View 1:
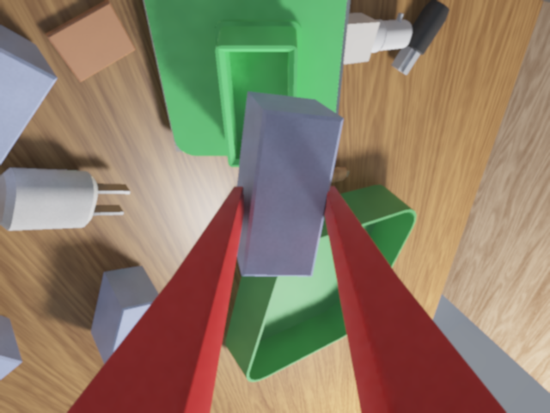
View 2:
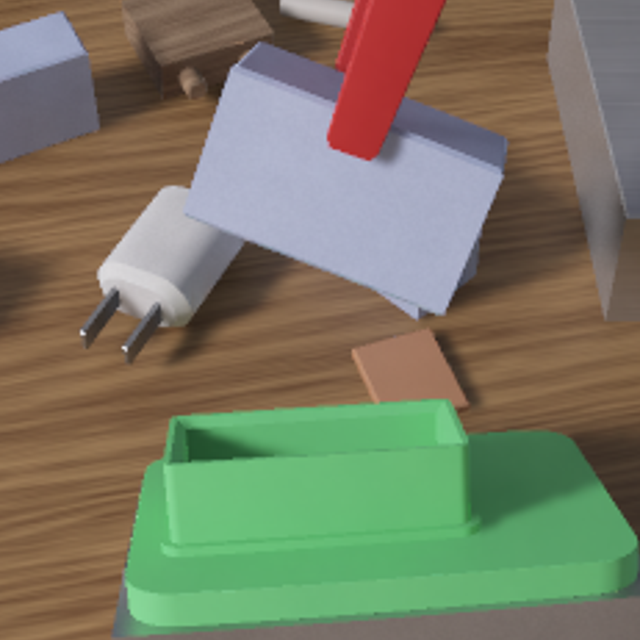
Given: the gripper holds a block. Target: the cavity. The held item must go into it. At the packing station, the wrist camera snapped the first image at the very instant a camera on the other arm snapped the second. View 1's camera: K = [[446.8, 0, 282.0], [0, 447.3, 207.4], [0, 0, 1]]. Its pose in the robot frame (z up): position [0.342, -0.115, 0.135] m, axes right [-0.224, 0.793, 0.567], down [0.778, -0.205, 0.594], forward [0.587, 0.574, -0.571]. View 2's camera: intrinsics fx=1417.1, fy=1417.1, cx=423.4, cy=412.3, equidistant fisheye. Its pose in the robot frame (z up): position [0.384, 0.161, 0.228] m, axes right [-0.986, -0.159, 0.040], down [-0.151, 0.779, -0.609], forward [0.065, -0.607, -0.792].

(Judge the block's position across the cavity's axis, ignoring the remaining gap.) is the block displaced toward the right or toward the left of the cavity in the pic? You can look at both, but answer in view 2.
toward the right

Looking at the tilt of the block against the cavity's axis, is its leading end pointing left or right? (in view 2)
left

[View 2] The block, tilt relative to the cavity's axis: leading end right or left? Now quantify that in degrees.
22 degrees left

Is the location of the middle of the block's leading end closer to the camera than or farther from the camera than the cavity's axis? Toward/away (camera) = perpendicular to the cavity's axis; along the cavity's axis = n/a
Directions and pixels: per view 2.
closer

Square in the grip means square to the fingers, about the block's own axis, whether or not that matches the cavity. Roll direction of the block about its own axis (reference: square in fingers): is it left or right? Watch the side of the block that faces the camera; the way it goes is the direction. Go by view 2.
left

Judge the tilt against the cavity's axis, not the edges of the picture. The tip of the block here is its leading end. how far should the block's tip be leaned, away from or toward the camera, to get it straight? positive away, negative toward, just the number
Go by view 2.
-13°

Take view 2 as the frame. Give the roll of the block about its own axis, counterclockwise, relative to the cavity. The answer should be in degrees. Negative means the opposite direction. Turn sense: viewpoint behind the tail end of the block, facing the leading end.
-11

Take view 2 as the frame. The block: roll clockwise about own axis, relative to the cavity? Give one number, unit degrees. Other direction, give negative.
11
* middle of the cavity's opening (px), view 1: (259, 113)
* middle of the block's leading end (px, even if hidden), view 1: (270, 168)
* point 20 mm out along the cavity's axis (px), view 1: (257, 143)
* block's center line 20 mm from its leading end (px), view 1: (283, 189)
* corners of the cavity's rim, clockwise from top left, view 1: (224, 54), (289, 54), (287, 162), (235, 162)
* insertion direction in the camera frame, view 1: [0.00, -0.72, 0.69]
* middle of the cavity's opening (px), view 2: (313, 430)
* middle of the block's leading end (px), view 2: (321, 246)
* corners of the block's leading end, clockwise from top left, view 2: (213, 183), (447, 274), (437, 314), (186, 217)
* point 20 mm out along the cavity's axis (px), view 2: (307, 334)
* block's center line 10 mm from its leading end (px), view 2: (338, 200)
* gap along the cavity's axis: 38.9 mm
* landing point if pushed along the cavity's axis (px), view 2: (331, 438)
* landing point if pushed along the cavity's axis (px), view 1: (272, 106)

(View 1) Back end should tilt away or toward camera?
away

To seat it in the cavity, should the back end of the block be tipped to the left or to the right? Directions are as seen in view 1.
left

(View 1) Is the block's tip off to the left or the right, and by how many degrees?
The left, 11°
